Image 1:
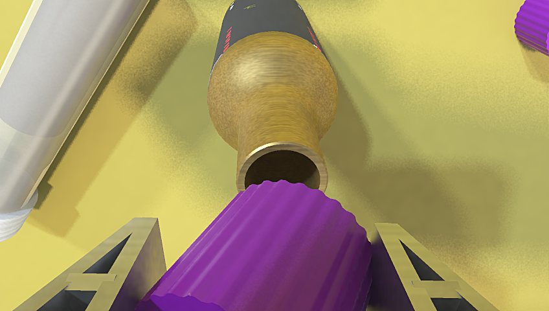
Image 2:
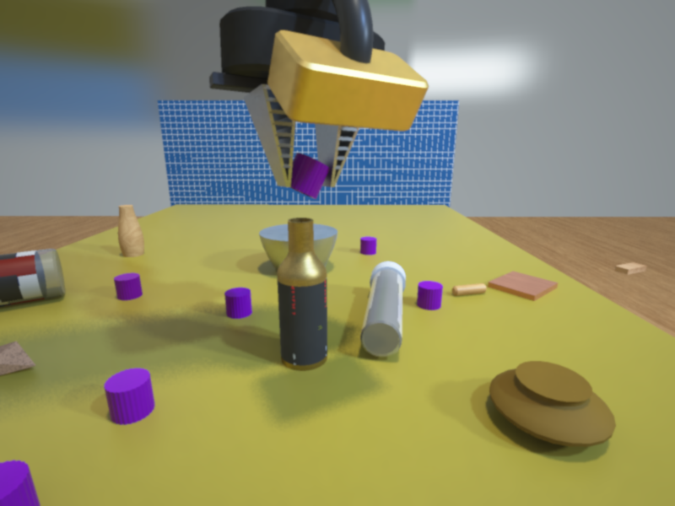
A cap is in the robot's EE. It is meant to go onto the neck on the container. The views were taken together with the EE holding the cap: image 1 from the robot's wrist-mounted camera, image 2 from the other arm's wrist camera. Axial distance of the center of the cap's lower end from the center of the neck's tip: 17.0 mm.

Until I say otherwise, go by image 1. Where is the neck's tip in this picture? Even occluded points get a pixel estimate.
[282, 182]
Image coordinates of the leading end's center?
[295, 250]
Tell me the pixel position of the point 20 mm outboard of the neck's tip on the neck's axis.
[293, 274]
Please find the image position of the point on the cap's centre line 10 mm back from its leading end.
[262, 306]
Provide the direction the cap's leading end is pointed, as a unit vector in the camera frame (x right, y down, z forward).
[0.41, -0.45, 0.80]
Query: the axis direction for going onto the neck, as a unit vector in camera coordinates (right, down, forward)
[-0.05, -0.52, 0.85]
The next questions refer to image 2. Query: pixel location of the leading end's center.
[299, 191]
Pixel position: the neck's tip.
[300, 219]
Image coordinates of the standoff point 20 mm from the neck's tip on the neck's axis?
[299, 186]
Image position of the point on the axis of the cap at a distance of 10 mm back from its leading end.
[306, 175]
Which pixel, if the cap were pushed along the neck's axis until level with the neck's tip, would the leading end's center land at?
[300, 220]
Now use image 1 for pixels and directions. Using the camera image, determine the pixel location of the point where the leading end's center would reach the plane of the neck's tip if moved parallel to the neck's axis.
[286, 177]
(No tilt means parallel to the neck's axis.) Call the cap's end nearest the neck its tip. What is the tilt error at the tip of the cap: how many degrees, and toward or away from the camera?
5° away from the camera
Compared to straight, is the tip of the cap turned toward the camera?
No
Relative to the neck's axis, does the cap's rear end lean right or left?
left
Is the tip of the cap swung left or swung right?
It's swung right.
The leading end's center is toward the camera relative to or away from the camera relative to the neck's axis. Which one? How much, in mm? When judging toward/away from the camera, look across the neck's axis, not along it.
toward, 1.0 mm
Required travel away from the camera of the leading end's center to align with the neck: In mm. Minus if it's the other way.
1.0
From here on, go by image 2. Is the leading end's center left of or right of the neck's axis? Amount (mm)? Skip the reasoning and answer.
left, 0.1 mm
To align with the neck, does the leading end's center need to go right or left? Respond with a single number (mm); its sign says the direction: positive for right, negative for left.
0.1
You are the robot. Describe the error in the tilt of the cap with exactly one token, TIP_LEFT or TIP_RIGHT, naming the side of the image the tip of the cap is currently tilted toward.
TIP_LEFT
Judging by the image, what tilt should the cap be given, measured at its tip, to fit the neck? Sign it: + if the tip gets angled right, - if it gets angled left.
25°
